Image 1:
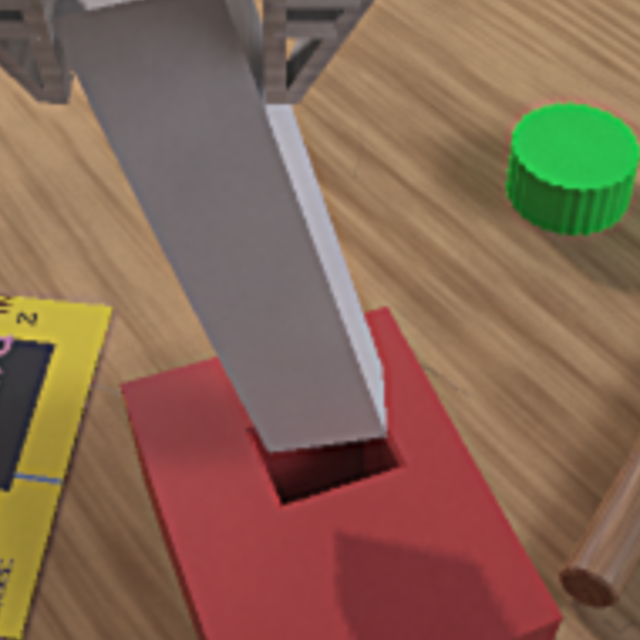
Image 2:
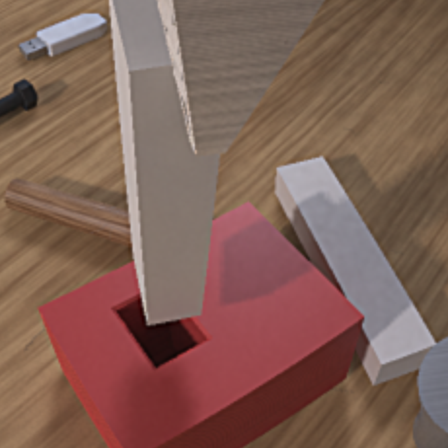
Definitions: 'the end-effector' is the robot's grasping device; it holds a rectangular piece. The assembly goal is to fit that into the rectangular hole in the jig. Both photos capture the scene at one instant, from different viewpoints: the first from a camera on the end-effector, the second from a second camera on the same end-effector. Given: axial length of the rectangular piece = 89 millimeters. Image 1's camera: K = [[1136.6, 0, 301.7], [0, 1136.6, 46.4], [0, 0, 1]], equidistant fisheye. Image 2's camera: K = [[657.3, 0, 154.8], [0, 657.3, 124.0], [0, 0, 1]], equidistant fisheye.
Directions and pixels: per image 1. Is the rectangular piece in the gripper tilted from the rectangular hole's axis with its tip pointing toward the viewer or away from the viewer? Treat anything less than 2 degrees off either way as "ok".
ok

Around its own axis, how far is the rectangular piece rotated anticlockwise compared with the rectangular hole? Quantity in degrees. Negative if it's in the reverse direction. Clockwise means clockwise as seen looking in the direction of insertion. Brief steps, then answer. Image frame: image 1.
Across its tip, its midline runs from (269, 418) to (384, 401)
Matched to the rectangular hole, that would run from (272, 434) to (379, 385)
So it's rolled about 20° clockwise
So: -20

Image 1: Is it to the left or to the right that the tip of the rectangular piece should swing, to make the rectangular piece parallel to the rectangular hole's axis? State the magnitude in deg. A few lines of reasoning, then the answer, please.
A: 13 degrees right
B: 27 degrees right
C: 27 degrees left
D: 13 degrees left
Tip at (326, 410)
50 mm back along its center line: (237, 204)
If it were straight, that would be at (324, 189)
The difference has a component of 86.6 px to the left
At about 7.73 px/mm, that's 86.6 / 7.73 = 11.2 mm
Its rear end leans asin(11.2 / 50) = 13° that way, so its tip points to the right
So: D

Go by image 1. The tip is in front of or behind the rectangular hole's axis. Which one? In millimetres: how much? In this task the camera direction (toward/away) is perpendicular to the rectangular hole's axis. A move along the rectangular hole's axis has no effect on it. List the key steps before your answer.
Image 1: tip at (326, 410), rectangular hole at (325, 448)
Image 2: tip at (166, 285), rectangular hole at (160, 323)
Let g be the gap along the axis, d the offset away from image 1's camera, and s the offset to the right in image 1
s ≈ 0.3 mm
In image 1 it looks 6.2 mm out along the axis: 0.54 g + 0.84 d = 6.2
In image 2 it looks 2.7 mm across the axis (right is positive): -1.0 d - 0.07 s = 2.7
Solving: g = 15.7 mm, d = -2.7 mm
So: 2.7 mm in front

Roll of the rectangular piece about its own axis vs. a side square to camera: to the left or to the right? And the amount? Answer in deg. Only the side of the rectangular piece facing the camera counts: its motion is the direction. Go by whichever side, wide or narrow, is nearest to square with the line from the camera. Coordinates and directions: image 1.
18 degrees left

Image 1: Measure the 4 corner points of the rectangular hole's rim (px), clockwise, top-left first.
(251, 431), (365, 395), (400, 464), (281, 503)

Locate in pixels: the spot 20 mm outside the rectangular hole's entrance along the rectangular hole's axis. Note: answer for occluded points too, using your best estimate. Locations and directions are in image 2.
(154, 278)

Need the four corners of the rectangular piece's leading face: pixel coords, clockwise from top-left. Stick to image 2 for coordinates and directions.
(133, 256), (184, 247), (201, 314), (147, 325)

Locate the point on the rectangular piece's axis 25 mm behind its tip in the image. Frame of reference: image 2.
(166, 237)

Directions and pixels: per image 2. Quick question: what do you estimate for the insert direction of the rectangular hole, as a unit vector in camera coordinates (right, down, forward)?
[0.08, 0.77, 0.63]

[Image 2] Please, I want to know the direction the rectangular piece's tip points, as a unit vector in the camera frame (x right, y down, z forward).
[0.02, 0.62, 0.79]

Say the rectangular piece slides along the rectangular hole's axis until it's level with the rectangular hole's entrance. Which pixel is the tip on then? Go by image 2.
(170, 320)

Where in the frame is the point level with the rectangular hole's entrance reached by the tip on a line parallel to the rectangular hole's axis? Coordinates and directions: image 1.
(326, 461)
